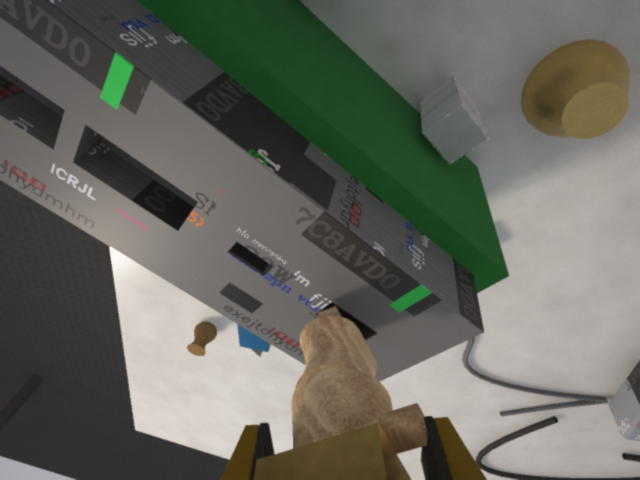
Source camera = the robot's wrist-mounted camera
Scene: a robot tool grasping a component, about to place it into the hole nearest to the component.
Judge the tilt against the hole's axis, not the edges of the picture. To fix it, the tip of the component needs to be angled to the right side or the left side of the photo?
It needs to be angled to the right side.
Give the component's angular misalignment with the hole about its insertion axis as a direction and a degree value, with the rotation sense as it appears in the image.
clockwise 26 deg
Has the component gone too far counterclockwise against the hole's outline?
No
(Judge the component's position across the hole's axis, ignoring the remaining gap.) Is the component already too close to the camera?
Yes
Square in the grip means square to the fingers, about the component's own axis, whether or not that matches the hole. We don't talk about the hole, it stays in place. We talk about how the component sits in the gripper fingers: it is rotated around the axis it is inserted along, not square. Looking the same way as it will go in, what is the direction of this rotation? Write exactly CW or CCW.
CCW
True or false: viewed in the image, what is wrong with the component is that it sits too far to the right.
False
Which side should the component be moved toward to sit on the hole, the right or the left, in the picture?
right
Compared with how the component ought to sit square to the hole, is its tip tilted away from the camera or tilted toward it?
Away from the camera
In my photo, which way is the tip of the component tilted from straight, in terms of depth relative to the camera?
Away from the camera
